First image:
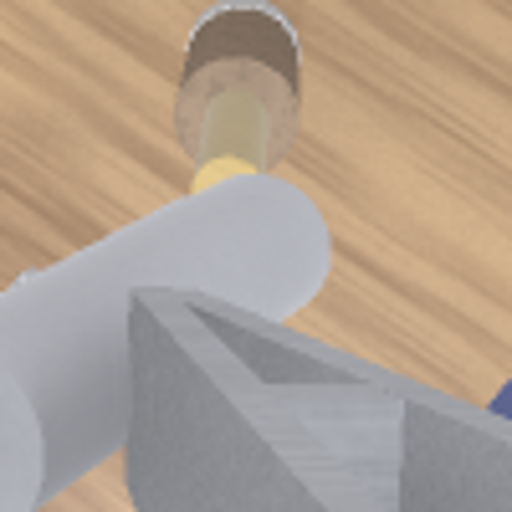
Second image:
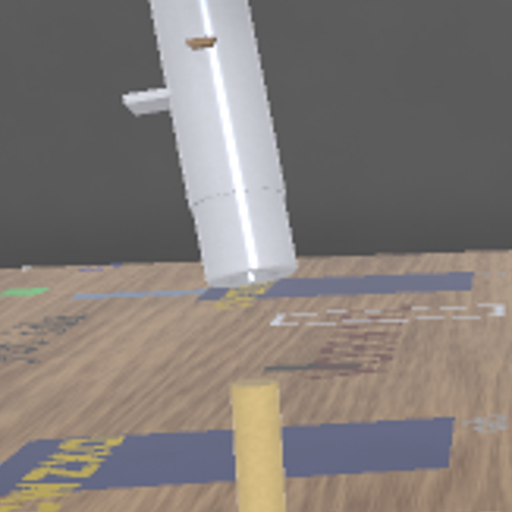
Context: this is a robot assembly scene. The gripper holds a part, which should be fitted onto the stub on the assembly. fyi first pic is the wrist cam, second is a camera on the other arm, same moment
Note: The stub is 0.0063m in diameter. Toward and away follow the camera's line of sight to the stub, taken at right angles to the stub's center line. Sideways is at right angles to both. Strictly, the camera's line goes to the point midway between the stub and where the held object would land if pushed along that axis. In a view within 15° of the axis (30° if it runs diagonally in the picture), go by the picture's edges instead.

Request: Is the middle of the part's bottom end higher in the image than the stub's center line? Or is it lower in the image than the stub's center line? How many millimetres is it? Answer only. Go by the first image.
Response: Lower, 0.6 mm
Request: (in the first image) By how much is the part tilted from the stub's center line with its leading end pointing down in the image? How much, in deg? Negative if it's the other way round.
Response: 0.6
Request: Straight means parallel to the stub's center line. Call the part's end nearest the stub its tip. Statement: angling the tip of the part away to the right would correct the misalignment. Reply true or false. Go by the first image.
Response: false
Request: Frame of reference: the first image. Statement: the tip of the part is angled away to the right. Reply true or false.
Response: true
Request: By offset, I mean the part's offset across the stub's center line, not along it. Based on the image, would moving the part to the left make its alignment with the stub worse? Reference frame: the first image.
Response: No
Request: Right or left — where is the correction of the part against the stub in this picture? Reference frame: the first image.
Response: Left
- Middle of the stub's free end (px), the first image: [228, 191]
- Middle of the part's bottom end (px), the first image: [259, 244]
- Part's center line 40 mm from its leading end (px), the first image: [54, 374]
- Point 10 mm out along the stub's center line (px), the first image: [225, 220]
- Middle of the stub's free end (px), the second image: [254, 382]
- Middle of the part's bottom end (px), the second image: [253, 277]
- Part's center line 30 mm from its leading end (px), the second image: [212, 67]
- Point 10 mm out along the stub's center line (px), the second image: [250, 311]
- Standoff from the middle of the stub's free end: 15.1 mm
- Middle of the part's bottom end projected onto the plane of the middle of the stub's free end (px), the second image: [259, 386]
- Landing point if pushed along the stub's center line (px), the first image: [261, 199]
